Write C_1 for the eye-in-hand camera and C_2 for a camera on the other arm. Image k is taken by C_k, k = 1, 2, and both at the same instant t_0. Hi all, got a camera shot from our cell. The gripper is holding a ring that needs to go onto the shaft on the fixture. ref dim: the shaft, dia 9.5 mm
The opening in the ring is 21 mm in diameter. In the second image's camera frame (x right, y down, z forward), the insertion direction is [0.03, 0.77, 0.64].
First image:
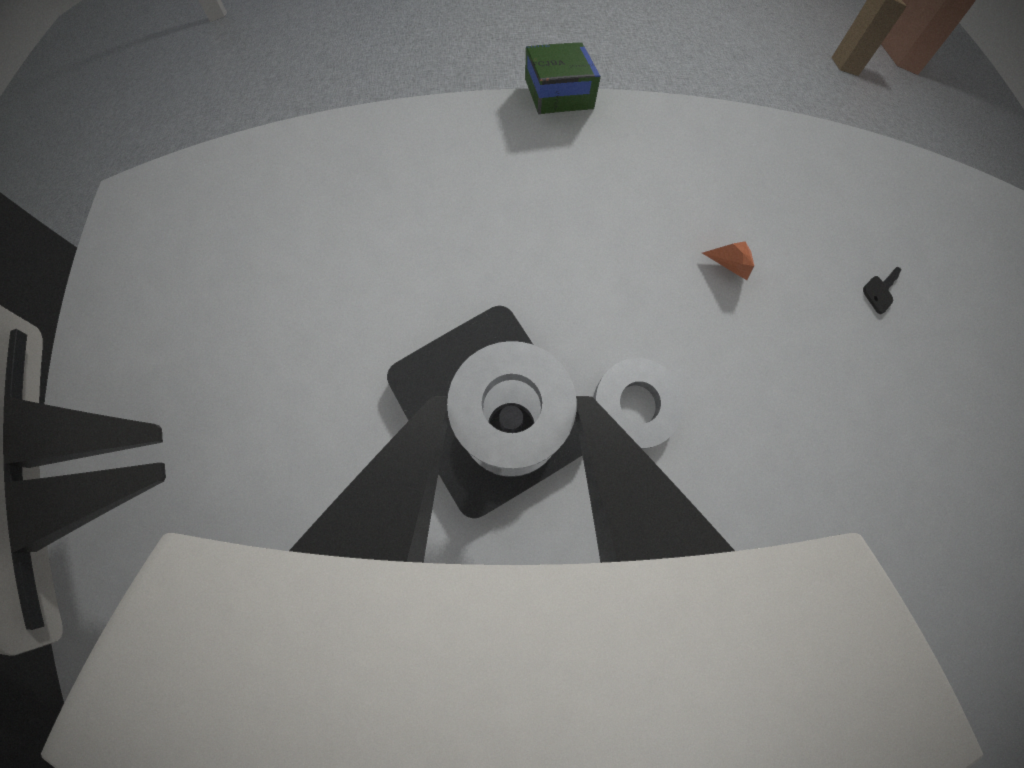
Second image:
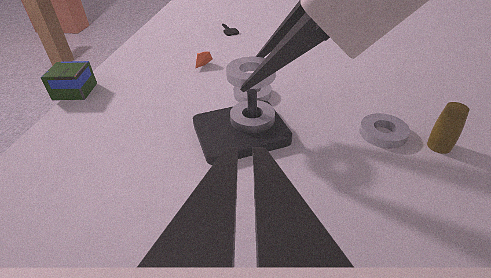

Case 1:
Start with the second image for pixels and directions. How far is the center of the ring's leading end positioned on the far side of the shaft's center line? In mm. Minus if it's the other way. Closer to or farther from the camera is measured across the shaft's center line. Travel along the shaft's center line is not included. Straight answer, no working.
1

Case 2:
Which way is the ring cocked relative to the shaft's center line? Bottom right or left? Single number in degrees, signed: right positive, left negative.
0

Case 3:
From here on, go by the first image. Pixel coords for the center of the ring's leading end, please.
[512, 407]

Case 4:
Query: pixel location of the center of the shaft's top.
[511, 417]

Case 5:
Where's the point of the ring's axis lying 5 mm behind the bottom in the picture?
[511, 405]

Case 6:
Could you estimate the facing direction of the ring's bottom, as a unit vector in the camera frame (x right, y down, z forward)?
[0.00, 0.24, 0.97]

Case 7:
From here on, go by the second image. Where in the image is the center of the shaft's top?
[252, 91]

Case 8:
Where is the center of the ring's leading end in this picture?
[251, 76]

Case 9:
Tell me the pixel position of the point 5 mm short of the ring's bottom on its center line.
[250, 71]

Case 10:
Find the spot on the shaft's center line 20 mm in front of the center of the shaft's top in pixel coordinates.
[251, 72]

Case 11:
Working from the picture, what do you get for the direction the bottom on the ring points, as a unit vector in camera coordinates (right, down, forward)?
[0.03, 0.77, 0.64]

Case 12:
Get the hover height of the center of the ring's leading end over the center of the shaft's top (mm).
16 mm

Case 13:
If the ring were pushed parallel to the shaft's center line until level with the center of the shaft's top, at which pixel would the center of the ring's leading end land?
[251, 91]

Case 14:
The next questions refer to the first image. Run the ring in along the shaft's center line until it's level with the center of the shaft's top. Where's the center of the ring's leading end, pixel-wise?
[512, 415]
